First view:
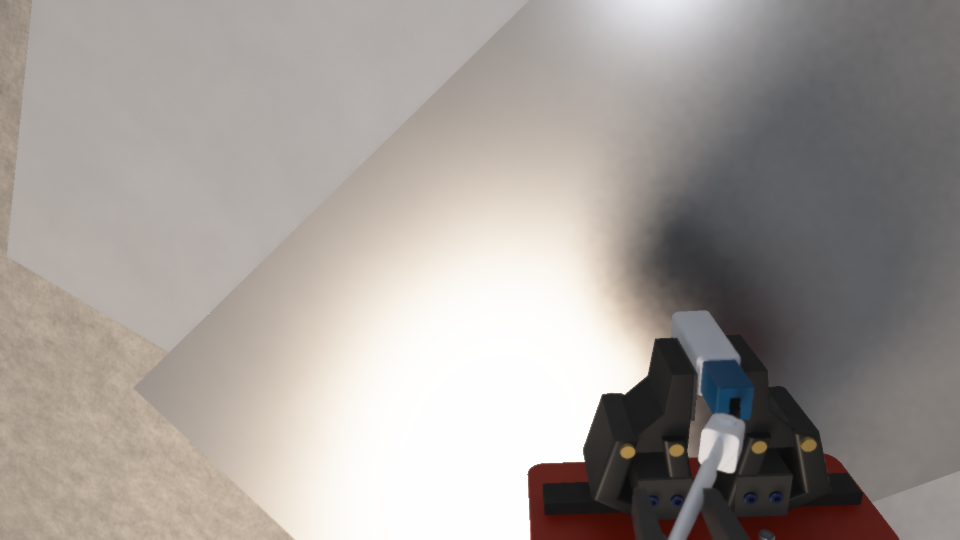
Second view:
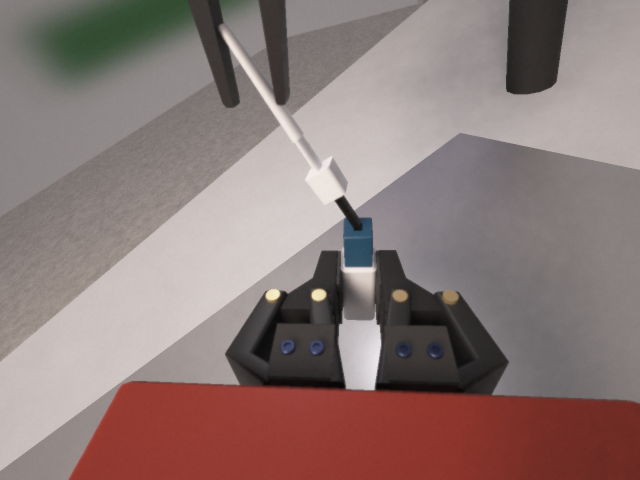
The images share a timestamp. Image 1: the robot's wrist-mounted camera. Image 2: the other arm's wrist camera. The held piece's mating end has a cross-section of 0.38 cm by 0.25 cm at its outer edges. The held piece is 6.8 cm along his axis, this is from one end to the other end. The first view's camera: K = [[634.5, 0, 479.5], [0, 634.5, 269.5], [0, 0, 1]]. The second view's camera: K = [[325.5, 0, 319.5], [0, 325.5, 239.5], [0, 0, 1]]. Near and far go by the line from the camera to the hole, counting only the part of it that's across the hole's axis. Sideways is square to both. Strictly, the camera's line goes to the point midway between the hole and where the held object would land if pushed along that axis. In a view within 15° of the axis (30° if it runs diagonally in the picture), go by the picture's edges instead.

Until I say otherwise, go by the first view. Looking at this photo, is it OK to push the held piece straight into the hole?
Not yet. Swing the held piece's back end 21° right and 23° to the far side, pivoting on its leading end. Roll it 2° counterclockwise, as seen from its back end. Move the held piece 0.9 mm right and 1.0 mm to the near side. Then push it straight in.
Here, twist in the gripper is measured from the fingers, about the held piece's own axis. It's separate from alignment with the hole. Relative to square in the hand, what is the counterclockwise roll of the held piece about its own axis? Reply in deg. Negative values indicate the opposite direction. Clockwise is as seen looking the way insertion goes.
-2
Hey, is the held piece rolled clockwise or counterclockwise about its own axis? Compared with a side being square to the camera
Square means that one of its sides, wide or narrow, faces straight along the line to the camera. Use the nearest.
counterclockwise
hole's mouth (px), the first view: (734, 404)
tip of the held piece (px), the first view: (736, 412)
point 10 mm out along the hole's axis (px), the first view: (747, 425)
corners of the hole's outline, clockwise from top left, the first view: (730, 397), (741, 397), (739, 410), (728, 410)
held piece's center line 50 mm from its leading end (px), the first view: (691, 507)
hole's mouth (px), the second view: (357, 226)
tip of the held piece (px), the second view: (357, 224)
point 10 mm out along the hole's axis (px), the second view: (357, 202)
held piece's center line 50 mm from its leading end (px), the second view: (265, 90)
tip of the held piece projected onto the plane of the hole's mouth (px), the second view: (357, 229)
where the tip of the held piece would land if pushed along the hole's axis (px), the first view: (733, 408)
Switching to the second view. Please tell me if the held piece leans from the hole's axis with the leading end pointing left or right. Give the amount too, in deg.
right, 30°
